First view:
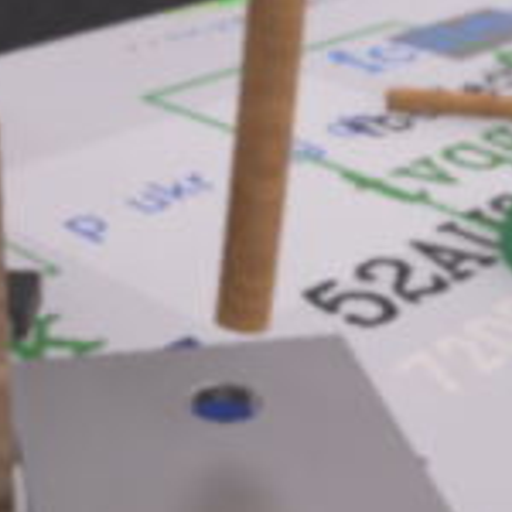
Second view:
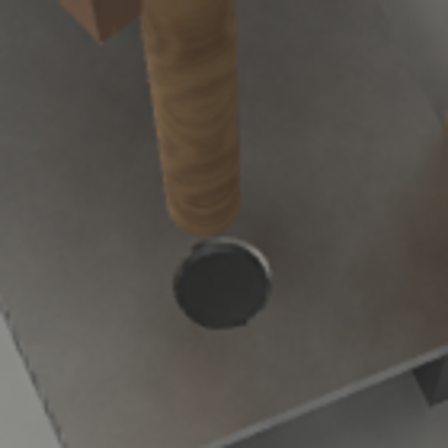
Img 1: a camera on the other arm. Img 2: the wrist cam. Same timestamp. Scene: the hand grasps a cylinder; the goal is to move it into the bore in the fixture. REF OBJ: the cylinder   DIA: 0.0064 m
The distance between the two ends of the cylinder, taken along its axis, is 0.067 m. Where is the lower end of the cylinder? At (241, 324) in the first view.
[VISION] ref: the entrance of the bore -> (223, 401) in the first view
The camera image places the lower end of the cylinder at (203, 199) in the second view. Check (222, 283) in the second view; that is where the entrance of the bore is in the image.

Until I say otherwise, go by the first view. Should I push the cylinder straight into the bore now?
Not yet. Swing the cylinder's tail end 4 deg left and 9 deg towards the camera, pivoting on its leading end. Shift the cylinder 1.6 mm left and 2.5 mm away from the camera. Then push it straight in.
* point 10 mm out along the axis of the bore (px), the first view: (227, 327)
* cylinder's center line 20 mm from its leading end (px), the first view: (261, 150)
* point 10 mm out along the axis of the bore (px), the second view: (225, 233)
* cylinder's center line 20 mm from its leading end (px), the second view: (196, 119)
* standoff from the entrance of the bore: 11.9 mm
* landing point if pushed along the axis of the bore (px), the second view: (201, 260)
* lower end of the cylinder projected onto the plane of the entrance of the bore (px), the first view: (236, 413)

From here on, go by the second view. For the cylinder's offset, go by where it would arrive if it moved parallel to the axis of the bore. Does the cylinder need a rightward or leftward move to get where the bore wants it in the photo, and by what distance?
Rightward, 2.0 mm

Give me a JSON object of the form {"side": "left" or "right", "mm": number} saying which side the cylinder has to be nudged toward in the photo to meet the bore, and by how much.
{"side": "right", "mm": 2.0}
